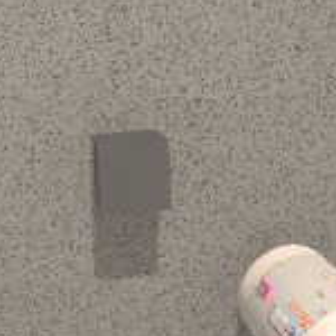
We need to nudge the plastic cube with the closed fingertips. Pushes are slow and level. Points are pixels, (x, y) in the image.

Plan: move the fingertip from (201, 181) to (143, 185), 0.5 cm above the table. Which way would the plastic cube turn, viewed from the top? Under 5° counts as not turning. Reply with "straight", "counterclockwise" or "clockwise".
clockwise
